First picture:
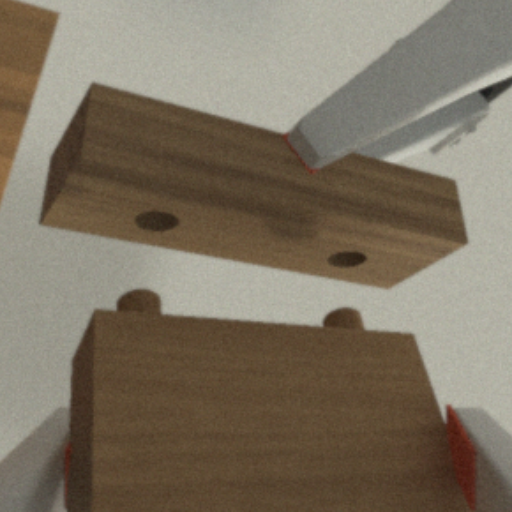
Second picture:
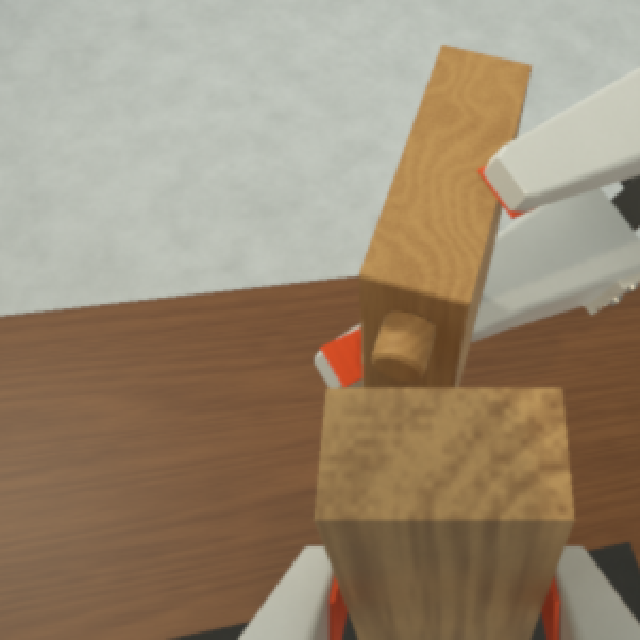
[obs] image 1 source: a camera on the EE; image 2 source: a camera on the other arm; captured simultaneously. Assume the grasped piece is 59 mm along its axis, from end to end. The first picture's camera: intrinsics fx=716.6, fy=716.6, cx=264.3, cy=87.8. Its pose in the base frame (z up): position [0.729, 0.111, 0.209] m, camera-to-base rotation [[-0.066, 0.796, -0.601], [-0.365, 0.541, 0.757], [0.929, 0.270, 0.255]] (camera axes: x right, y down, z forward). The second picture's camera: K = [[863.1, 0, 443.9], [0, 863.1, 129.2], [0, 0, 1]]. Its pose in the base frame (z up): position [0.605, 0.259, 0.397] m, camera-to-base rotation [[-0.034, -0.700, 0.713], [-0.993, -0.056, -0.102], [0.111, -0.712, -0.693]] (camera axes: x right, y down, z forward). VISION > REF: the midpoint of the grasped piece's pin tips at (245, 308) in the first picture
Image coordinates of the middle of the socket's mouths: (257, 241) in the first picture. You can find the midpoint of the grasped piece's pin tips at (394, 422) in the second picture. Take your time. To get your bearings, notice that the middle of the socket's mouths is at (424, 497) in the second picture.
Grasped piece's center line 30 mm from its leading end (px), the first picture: (270, 458)
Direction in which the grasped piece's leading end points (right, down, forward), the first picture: [-0.16, -0.65, 0.74]
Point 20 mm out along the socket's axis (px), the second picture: (426, 381)
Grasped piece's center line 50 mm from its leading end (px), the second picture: (462, 192)
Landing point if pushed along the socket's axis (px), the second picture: (391, 498)
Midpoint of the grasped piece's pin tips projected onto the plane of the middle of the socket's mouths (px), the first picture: (245, 250)
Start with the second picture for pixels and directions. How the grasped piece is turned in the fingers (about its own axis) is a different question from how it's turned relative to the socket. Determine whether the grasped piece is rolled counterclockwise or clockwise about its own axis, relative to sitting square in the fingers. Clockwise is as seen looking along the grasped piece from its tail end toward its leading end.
Clockwise
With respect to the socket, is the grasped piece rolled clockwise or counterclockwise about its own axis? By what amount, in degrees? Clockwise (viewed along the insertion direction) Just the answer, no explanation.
Counterclockwise, 3.8°
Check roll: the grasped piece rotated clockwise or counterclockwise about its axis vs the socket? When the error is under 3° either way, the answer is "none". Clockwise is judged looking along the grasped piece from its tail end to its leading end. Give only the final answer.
Counterclockwise
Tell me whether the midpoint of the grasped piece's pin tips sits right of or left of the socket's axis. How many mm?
Left, 5.4 mm
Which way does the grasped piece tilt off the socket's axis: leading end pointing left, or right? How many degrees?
Left, 14.3°
